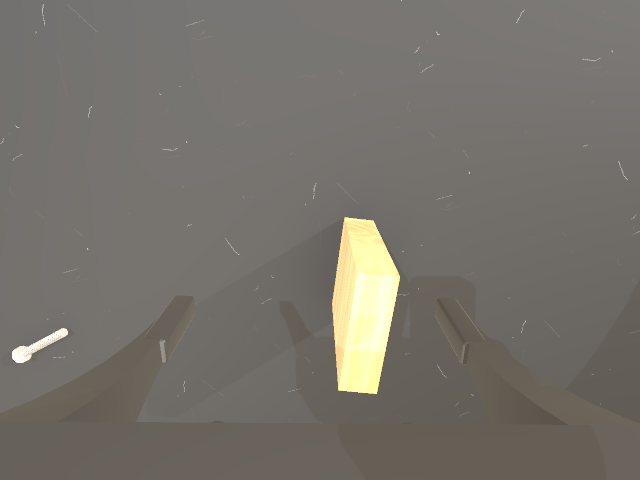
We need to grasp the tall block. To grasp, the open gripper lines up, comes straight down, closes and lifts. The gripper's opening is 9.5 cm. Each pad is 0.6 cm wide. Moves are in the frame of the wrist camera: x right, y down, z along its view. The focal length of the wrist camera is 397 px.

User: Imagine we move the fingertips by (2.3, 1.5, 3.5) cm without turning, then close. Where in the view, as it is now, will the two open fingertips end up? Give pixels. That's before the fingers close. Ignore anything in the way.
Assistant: (265, 324) and (461, 325)

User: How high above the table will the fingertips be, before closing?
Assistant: 7.9 cm

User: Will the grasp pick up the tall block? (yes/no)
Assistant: yes
